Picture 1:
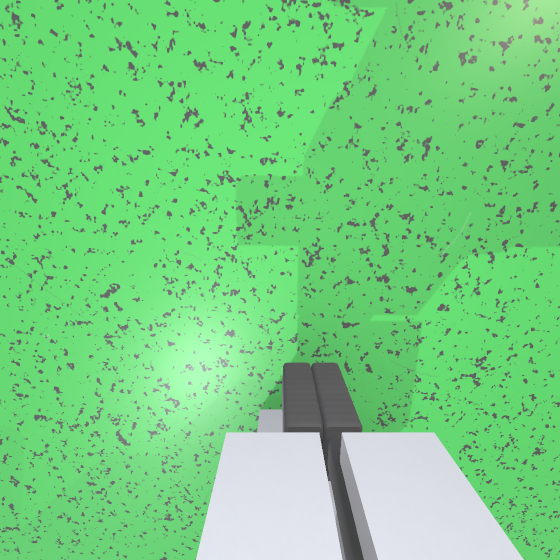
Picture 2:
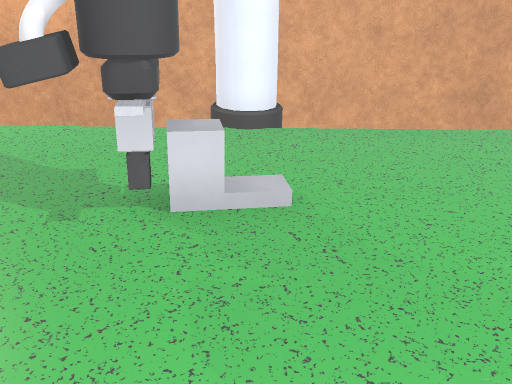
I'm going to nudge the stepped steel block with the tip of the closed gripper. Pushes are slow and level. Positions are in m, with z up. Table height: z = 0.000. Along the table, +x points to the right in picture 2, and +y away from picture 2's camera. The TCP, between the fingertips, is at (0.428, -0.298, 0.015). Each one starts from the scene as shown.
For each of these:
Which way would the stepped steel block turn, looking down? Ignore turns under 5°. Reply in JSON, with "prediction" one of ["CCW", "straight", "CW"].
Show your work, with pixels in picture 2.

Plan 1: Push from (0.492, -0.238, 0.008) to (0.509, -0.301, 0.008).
Center of mass: (208, 170)
Path: (231, 169) to (251, 197)
Looking along the push, its line passes 0.028 m left of the center of mass.
Pushing on the left turns it clockwise.
Answer: {"prediction": "CW"}

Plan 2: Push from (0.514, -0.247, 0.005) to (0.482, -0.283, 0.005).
Center of mass: (208, 170)
Path: (258, 176) to (216, 192)
The line of the push goes through the center of mass.
The fingertip meets that side 52° from head-on, so it slides along it, and the force ends up left of the center of mass.
That turns it clockwise.
Answer: {"prediction": "CW"}

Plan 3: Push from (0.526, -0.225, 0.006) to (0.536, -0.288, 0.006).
Center of mass: (208, 170)
Path: (271, 166) to (287, 193)
Looking along the push, its line passes 0.059 m left of the center of mass.
Pushing on the left turns it clockwise.
Answer: {"prediction": "CW"}

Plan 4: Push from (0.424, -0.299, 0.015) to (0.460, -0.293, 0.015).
Center of mass: (208, 170)
Path: (135, 186) to (185, 184)
The line of the push goes through the center of mass.
That leaves almost no lever to turn it.
Answer: {"prediction": "straight"}

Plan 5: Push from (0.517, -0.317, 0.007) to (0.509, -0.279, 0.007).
Center of mass: (208, 170)
Path: (262, 208) to (251, 188)
Looking along the push, its line passes 0.033 m right of the center of mass.
Pushing on the right turns it counterclockwise.
Answer: {"prediction": "CCW"}
